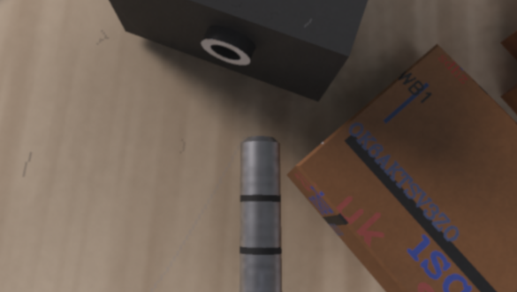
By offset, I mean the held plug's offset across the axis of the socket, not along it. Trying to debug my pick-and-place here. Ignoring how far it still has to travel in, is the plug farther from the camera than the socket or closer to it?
Closer
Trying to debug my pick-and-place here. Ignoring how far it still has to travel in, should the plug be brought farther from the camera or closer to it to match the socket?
Farther
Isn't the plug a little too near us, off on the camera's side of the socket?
Yes
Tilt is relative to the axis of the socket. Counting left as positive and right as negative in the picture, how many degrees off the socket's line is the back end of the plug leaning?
-20°
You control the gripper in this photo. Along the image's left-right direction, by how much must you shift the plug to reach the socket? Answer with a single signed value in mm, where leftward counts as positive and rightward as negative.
+11.5 mm
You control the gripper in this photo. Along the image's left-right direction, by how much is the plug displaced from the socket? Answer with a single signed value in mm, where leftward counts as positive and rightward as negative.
-11.5 mm
